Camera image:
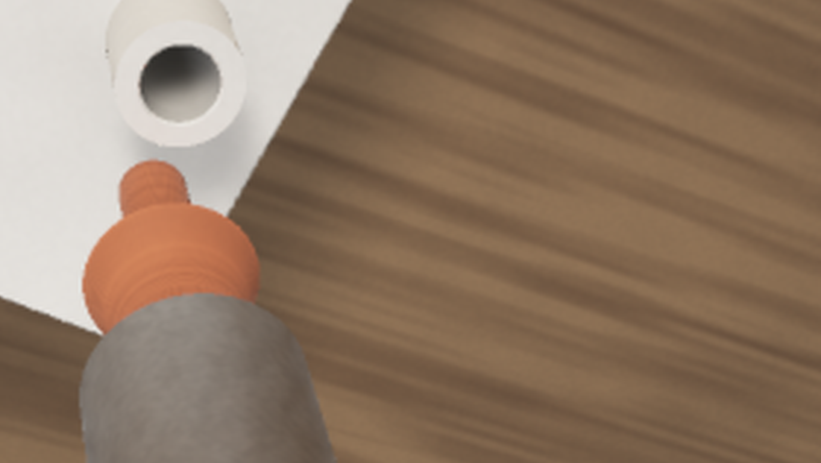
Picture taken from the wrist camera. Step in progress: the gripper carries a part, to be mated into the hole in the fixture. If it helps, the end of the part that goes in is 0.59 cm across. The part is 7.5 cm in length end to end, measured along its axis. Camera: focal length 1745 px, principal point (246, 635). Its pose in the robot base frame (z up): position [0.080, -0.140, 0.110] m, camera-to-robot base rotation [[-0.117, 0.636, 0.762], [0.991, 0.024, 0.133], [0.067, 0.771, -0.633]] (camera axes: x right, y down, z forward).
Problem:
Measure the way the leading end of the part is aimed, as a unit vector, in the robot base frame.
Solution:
[0.14, -0.06, -0.99]
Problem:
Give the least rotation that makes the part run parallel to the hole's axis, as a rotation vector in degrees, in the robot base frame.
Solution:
[0, 0, 0]
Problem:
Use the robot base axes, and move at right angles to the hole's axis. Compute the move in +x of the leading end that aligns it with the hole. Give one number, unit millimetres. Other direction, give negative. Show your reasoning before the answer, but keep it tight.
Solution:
Move right ≈ 4.4 mm, along [-0.27, 0.96, -0.10]
Move away from the camera ≈ -8.6 mm, along [0.95, 0.28, 0.12]
x: 4.4 × -0.27 + -8.6 × 0.95 = -9.4 mm
Final answer: -9.4
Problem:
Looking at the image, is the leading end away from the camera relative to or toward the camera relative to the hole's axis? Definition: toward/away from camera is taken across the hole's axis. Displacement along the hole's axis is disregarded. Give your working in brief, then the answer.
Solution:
Leading end at (152, 190), hole at (180, 85)
Gap along the axis ≈ 0.1 mm
Pushed straight in, it lands at (151, 189)
Its miss has a component of 94.2 px away from the camera
Scale that way ≈ 11.0 px/mm
Offset = 94.2 / 11.0 = 8.6 mm
Final answer: Away
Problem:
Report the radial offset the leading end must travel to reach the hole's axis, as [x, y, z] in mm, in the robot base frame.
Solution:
[-9.3, 1.7, -1.4]
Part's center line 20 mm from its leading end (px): (178, 316)
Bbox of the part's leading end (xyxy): [117, 158, 186, 221]
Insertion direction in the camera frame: [-0.14, -0.67, 0.73]
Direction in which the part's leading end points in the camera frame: [-0.14, -0.67, 0.73]
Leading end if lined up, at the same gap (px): (181, 86)
